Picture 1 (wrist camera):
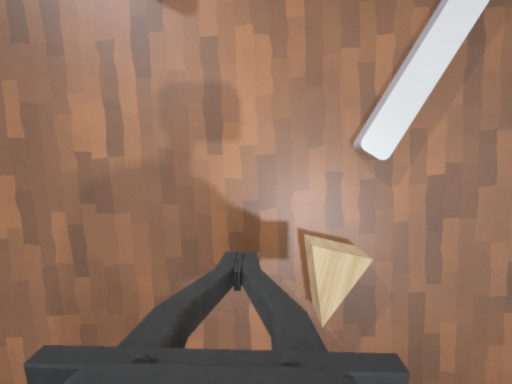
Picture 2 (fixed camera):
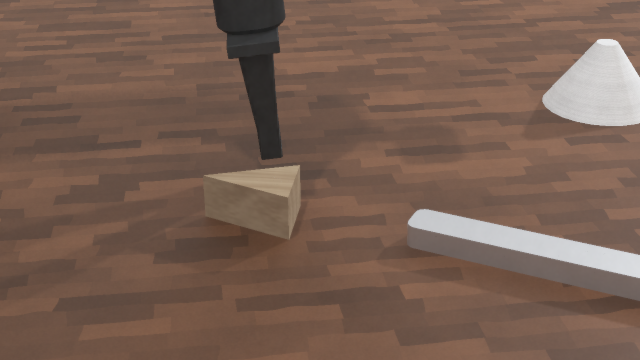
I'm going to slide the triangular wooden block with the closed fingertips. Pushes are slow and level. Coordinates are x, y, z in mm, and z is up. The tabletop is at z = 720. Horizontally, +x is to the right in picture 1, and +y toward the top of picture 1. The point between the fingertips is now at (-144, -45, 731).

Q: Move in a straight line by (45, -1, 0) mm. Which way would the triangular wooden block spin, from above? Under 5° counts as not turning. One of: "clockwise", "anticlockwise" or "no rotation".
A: clockwise
